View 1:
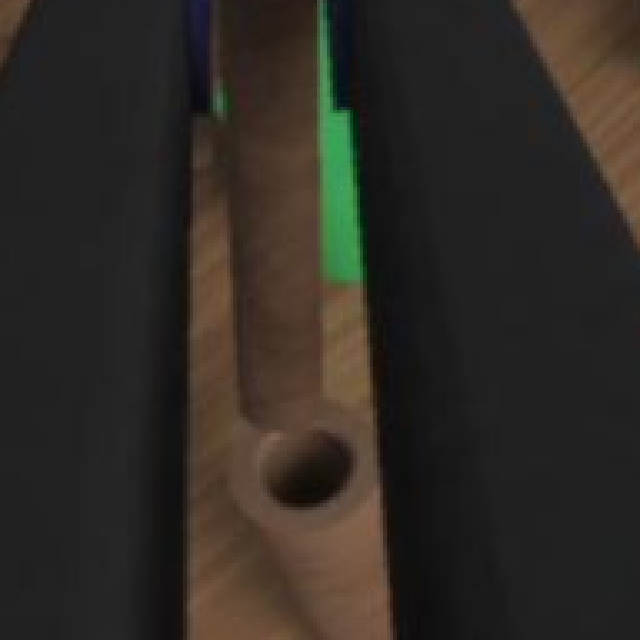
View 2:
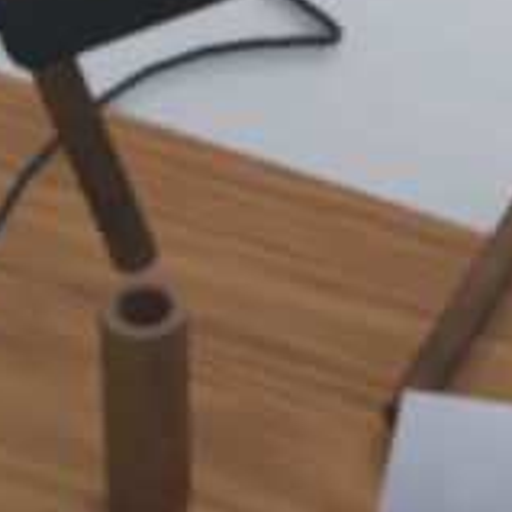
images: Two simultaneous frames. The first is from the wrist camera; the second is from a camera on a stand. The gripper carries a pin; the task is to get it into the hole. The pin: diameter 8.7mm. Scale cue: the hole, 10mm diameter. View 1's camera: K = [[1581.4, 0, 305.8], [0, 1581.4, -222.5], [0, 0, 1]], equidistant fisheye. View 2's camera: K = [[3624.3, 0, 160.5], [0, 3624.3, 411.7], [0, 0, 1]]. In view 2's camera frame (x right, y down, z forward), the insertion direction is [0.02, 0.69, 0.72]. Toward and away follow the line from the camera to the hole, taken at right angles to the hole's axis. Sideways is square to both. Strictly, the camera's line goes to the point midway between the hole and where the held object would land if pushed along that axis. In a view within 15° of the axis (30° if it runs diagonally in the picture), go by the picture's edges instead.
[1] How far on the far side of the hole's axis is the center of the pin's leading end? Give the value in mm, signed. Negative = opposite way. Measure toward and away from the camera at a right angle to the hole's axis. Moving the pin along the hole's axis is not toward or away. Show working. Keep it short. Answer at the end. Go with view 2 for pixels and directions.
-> View 2: lower end at (136, 258), hole at (143, 305)
View 1: lower end at (280, 402), hole at (304, 464)
Let g be the gap along the axis, d the offset away from view 2's camera, and s the offset to the right in view 2
s ≈ -1.0 mm
In view 2 it looks 8.7 mm out along the axis: 0.72 g + 0.7 d = 8.7
In view 1 it looks 6.9 mm out along the axis: 0.47 g - 0.58 d - 0.66 s = 6.9
Solving: g = 12.6 mm, d = -0.5 mm
So: -0.5

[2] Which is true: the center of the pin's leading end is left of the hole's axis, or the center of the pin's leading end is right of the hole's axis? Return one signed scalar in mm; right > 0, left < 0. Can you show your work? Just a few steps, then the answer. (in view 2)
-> Lower end at (136, 258), hole at (143, 305)
Gap along the axis ≈ 12.6 mm
Pushed straight in, it lands at (138, 307)
Its miss has a component of 5.3 px left
Scale that way ≈ 5.38 px/mm
Offset = 5.3 / 5.38 = 1.0 mm
So: -1.0

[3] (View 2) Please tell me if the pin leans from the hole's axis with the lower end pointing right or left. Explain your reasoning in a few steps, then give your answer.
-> Lower end at (136, 258)
30 mm back along its center line: (83, 135)
If it were straight, that would be at (132, 135)
The difference has a component of 49.1 px left
At about 5.63 px/mm, that's 49.1 / 5.63 = 8.7 mm
Its back end leans asin(8.7 / 30) = 17° that way, so its lower end points right
So: Right

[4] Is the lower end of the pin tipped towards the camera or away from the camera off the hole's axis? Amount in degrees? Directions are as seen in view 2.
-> 4 deg towards

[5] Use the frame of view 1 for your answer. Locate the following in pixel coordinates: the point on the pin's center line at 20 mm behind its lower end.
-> (275, 261)

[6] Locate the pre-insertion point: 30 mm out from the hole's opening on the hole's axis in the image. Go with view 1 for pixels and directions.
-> (245, 327)

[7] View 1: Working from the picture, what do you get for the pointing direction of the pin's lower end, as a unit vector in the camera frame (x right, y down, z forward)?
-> [0.01, 0.91, 0.42]

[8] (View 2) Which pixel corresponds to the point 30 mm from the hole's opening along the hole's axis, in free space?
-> (139, 186)

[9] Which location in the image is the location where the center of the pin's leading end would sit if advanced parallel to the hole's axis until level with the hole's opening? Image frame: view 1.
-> (303, 455)

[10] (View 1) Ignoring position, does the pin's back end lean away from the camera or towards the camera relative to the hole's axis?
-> Away
